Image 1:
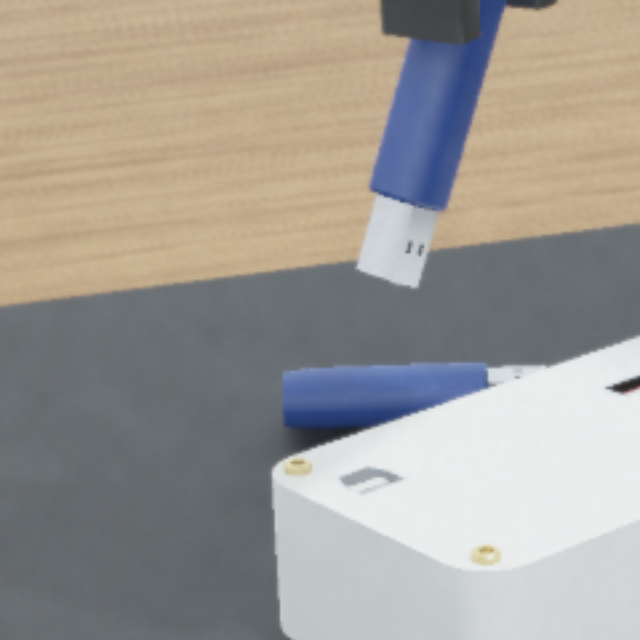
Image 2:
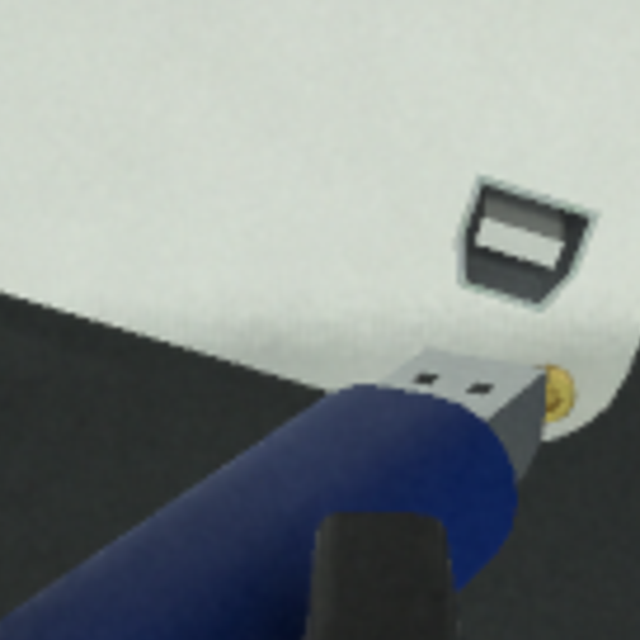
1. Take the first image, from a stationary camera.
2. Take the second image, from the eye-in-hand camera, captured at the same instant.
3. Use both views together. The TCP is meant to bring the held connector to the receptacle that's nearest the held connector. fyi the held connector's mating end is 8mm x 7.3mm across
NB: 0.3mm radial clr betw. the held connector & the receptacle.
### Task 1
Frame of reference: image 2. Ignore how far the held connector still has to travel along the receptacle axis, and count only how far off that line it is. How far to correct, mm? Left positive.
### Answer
-2.6 mm

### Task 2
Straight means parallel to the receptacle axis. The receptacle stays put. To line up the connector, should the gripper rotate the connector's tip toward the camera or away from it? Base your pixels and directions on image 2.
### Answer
Rotate the tip 8.8° toward the camera.

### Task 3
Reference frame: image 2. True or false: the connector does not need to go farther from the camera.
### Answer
False

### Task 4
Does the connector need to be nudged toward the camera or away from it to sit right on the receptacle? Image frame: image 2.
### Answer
Away from it

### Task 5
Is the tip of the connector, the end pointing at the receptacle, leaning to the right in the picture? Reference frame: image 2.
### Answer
Yes

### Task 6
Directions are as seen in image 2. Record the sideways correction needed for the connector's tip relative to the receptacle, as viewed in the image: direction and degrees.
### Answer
Left, 21.5°

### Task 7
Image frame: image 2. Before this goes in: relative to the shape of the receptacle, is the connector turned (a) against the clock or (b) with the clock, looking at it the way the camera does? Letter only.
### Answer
a
